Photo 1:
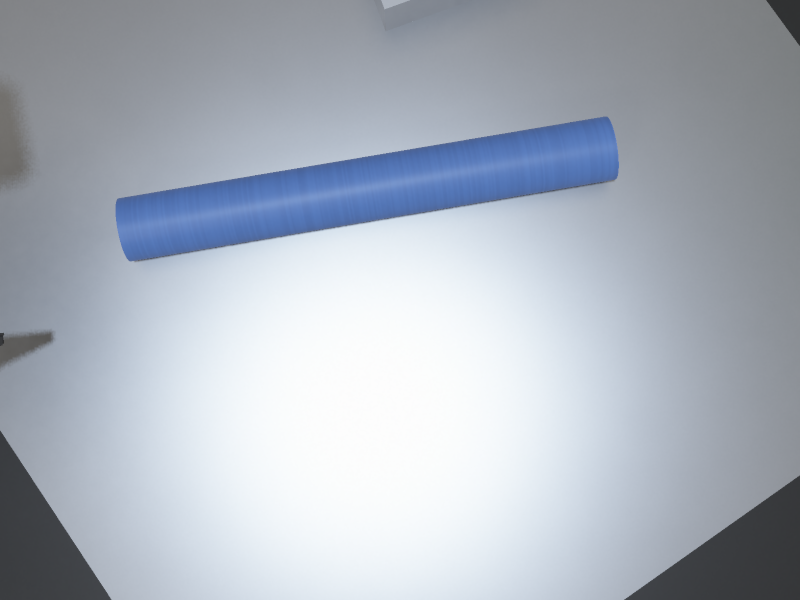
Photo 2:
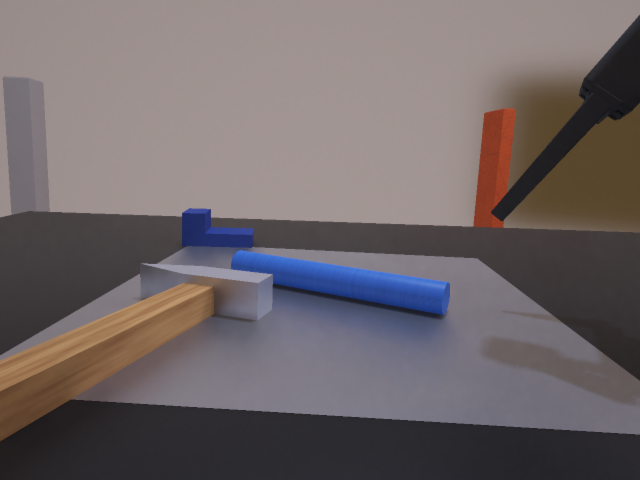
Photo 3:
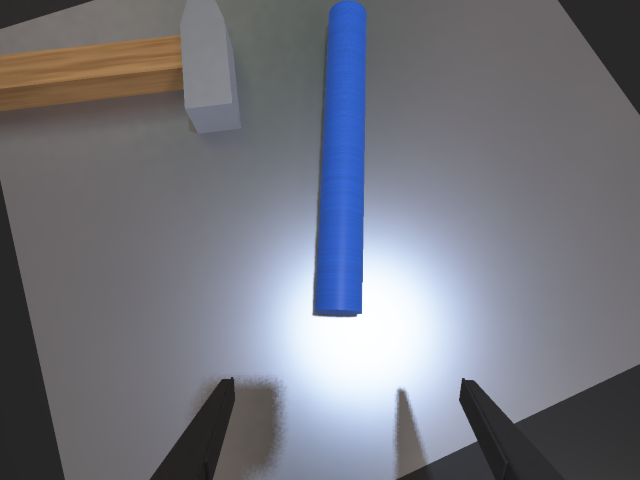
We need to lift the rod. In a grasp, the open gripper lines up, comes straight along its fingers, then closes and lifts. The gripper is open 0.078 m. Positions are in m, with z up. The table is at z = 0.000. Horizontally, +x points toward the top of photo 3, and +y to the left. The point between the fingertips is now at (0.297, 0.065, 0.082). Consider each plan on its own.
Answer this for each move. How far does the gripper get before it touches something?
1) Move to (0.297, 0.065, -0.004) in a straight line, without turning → About 0.080 m
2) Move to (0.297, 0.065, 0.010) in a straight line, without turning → All the way
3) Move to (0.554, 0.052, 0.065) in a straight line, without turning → All the way
